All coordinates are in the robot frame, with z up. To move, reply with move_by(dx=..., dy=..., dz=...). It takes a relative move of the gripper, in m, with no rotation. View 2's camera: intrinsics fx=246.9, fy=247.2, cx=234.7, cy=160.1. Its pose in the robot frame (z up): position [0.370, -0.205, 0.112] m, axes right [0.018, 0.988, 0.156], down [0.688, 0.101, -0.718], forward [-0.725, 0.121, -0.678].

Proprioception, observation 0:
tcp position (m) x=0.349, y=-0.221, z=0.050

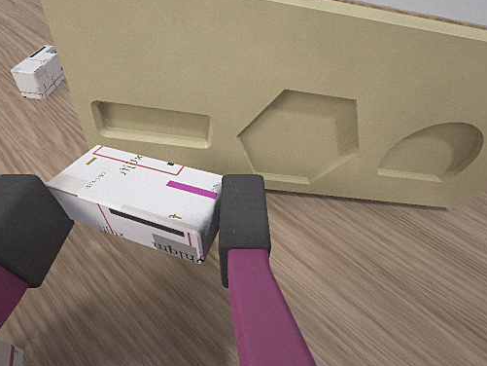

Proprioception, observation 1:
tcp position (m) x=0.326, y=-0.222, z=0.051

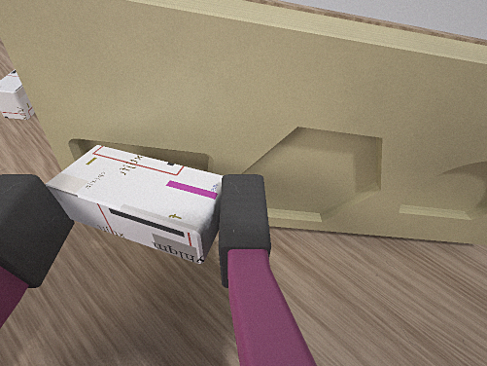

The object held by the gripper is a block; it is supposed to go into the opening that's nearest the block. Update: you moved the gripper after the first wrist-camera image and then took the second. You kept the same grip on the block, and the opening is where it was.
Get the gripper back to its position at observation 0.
move_by(dx=0.023, dy=0.001, dz=-0.001)
